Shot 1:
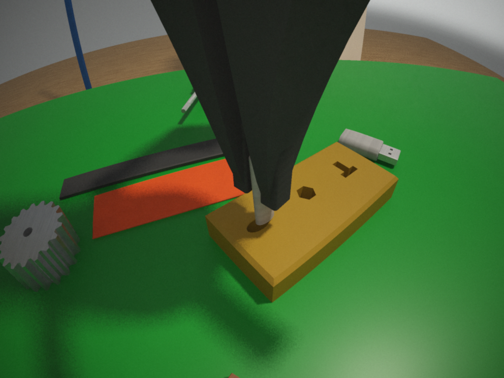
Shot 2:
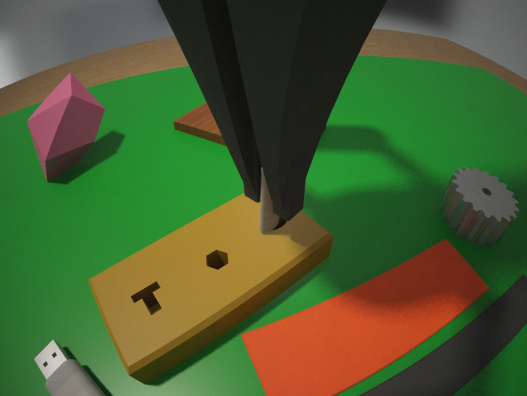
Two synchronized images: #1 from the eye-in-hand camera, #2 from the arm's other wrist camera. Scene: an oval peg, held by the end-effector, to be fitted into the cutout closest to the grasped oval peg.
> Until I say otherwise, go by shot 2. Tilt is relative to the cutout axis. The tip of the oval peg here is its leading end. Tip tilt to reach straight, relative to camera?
3° toward the camera.
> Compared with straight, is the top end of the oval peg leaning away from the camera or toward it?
Toward
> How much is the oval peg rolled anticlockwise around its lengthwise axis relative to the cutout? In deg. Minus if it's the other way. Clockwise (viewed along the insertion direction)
9
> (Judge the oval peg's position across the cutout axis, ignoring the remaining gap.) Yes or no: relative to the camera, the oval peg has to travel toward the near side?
No
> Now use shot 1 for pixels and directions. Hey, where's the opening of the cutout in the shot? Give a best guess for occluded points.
(257, 224)
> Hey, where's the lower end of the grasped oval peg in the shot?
(265, 217)
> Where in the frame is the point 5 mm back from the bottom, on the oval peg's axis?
(264, 207)
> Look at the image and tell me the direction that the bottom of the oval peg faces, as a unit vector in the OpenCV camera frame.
[0.08, 0.77, 0.63]
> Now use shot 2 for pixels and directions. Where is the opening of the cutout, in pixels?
(276, 222)
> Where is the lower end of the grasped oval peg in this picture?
(269, 224)
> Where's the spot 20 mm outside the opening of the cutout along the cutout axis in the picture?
(276, 179)
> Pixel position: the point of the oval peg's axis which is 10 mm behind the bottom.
(270, 205)
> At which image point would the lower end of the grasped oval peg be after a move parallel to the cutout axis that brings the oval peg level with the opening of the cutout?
(269, 226)
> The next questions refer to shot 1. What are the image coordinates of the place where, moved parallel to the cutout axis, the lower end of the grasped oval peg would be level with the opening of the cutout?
(265, 219)
